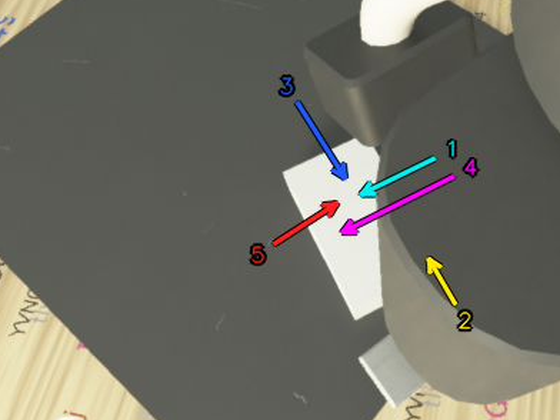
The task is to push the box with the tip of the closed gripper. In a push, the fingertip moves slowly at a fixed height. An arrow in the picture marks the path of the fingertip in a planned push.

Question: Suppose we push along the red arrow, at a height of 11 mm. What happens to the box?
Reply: It slides, and turns clockwise by about 25° (seen from above).
